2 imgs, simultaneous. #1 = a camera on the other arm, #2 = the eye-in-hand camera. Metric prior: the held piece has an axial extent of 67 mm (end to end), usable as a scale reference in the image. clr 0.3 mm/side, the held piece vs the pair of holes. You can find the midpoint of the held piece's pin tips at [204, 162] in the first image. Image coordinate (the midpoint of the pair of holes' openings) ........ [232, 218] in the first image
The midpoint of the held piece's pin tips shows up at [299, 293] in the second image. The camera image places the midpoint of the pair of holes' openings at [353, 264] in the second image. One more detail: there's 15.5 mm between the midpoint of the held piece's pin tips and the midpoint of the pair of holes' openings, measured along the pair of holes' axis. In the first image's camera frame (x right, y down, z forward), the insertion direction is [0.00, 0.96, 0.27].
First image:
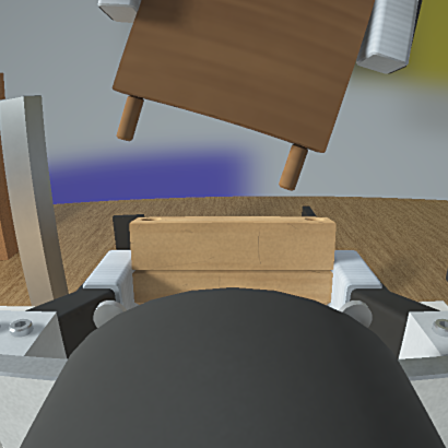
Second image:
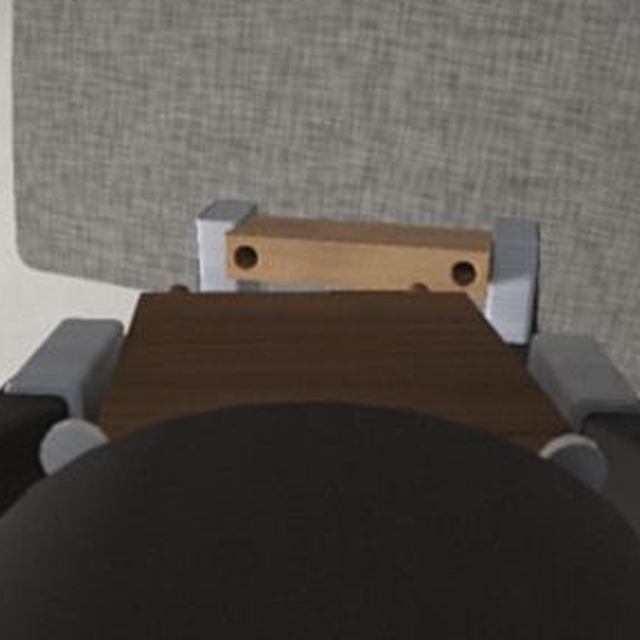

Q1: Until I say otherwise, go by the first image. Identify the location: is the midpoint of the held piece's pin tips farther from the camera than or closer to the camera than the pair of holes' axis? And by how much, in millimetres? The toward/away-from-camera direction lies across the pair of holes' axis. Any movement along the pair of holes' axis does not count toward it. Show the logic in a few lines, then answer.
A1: The first image: leading end at [204, 162], pair of holes at [232, 218]
The second image: leading end at [299, 293], pair of holes at [353, 264]
Let g be the gap along the axis, d the offset away from the first image's camera, and s the offset to the right in the first image
s ≈ -7.6 mm
In the first image it looks 15.0 mm out along the axis: 0.99 g + 0.14 d = 15.0
In the second image it looks 10.6 mm out along the axis: 0.28 g - 0.76 d - 0.58 s = 10.6
Solving: g = 15.5 mm, d = -2.4 mm
So: closer, 2.4 mm
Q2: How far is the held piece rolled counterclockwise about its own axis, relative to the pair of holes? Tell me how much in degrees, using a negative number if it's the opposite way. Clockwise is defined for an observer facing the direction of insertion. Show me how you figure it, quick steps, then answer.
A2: Across its leading end, its midline runs from [116, 137] to [293, 191]
Matched to the pair of holes, that would run from [116, 137] to [293, 191]
So it's rolled about 0°
So: 0
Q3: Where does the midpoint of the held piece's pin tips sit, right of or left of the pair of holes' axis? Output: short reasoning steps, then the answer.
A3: Leading end at [204, 162], pair of holes at [232, 218]
Gap along the axis ≈ 15.5 mm
Pushed straight in, it lands at [204, 219]
Its miss has a component of 27.9 px left
Scale that way ≈ 3.65 px/mm
Offset = 27.9 / 3.65 = 7.6 mm
So: left
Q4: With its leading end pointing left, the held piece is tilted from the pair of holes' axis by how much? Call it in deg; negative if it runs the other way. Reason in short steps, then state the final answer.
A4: Leading end at [204, 162]
30 mm back along its center line: [238, 57]
If it were straight, that would be at [204, 53]
The difference has a component of 34.3 px right
At about 3.8 px/mm, that's 34.3 / 3.8 = 9.0 mm
Its back end leans asin(9.0 / 30) = 17° that way, so its leading end points left
So: 17
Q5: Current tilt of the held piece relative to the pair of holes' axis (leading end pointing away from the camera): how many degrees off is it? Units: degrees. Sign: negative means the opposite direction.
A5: 4
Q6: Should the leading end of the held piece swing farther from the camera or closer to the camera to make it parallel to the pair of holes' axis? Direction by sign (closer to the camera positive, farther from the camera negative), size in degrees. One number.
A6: 4
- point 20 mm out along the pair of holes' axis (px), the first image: [232, 146]
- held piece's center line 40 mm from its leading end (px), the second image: [318, 379]
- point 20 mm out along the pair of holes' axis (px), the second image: [333, 288]
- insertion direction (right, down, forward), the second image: [0.19, -0.35, 0.92]
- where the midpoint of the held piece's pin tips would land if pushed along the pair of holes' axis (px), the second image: [316, 274]
